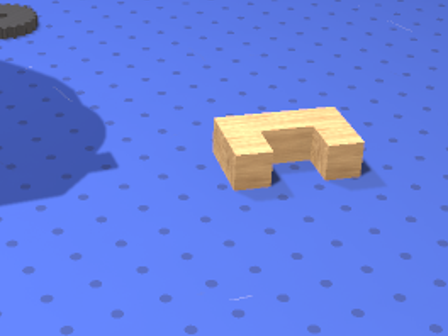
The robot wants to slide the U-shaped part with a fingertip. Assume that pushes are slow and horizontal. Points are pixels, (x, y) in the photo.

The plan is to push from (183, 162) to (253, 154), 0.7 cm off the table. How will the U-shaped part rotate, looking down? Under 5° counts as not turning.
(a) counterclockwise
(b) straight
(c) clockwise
b

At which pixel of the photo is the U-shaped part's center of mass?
(284, 144)
